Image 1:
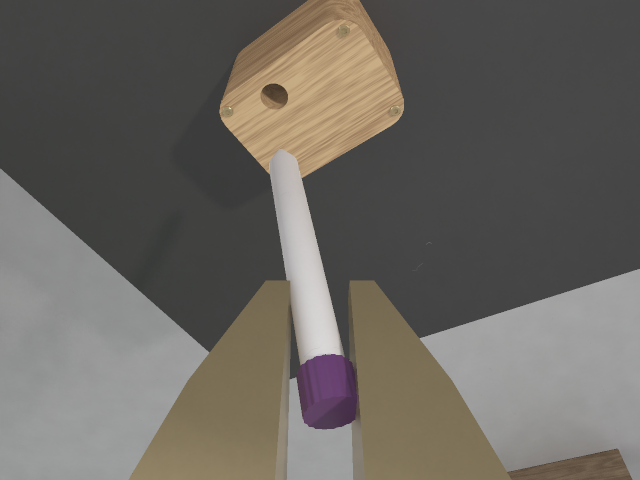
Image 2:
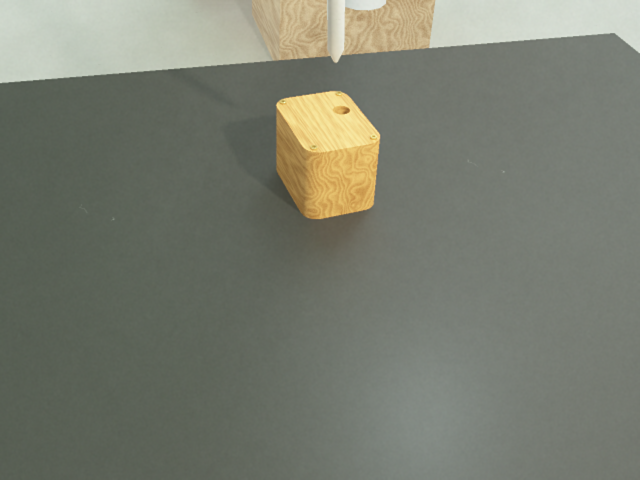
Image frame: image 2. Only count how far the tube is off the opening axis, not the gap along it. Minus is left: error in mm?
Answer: -5.4 mm

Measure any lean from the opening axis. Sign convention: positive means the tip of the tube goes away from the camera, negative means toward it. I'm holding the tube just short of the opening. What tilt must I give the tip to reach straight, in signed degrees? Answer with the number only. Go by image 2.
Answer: -9

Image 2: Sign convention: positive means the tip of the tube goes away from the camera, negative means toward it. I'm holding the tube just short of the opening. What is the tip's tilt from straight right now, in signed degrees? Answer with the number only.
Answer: 9

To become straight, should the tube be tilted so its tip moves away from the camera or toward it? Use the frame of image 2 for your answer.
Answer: It should be tilted so its tip moves toward the camera.

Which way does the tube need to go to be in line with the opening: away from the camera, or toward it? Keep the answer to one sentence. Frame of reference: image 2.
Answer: It needs to go away from the camera.

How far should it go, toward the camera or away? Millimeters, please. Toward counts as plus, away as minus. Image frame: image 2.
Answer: -3.5 mm

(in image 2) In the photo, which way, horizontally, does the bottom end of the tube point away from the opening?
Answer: Right

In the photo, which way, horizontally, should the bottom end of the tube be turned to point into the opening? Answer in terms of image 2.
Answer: Left

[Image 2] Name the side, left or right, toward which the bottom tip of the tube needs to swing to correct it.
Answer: left
